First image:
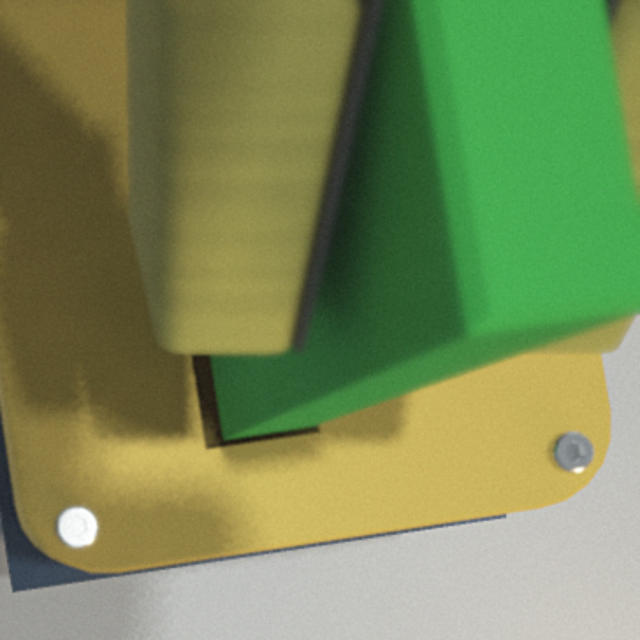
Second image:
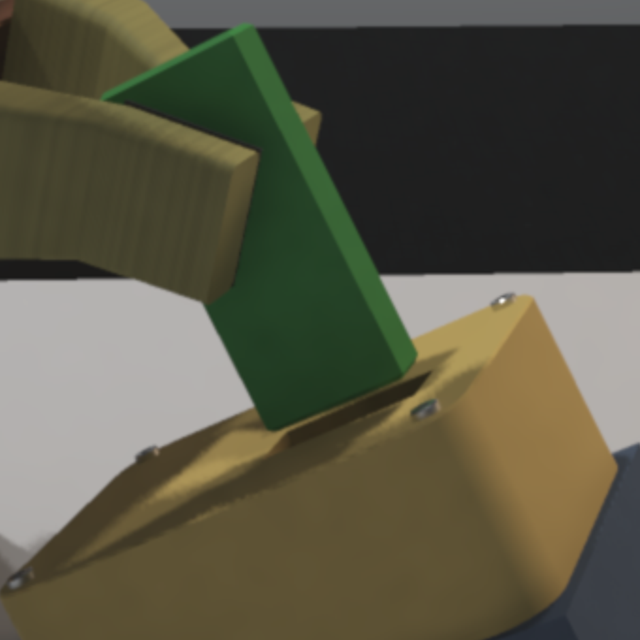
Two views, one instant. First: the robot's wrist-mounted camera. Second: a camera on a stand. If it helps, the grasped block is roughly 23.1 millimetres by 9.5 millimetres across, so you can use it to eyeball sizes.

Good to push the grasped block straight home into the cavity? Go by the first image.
Yes. It's lined up and straight, so guide it straight in.

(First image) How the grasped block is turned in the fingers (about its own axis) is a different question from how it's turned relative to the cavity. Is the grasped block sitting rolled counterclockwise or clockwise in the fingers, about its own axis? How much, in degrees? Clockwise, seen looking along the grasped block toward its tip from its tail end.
9° counterclockwise
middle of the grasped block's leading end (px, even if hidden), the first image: (249, 324)
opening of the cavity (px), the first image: (243, 321)
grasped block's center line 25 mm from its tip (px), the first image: (327, 258)
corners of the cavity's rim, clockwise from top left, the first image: (168, 211), (281, 194), (320, 432), (205, 449)
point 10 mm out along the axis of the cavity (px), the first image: (268, 299)
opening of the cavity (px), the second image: (348, 414)
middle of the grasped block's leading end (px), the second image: (345, 397)
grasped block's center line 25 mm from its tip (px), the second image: (269, 246)
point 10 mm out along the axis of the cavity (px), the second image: (318, 354)
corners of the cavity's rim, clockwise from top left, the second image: (286, 431), (434, 369), (414, 395), (262, 459)
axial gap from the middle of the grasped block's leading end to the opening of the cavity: 3 mm
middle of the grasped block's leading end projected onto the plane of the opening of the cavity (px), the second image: (353, 412)
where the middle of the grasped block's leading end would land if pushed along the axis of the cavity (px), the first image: (243, 329)
